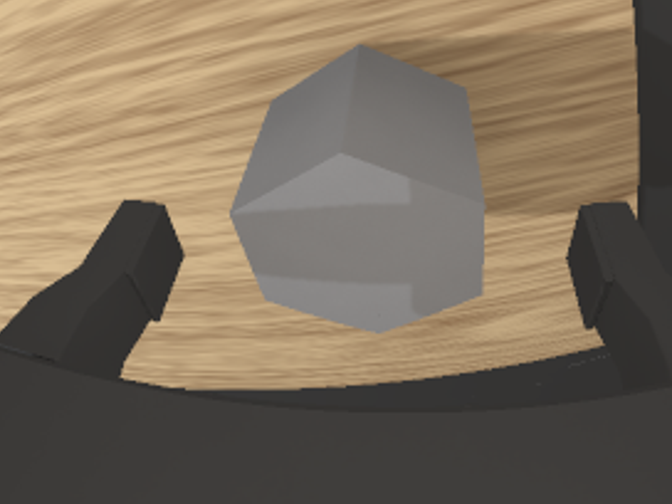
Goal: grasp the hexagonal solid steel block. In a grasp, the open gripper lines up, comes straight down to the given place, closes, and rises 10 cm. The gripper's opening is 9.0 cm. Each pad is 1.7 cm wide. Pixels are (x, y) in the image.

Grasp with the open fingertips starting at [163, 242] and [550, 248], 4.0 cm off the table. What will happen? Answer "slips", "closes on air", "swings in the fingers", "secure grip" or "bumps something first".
secure grip
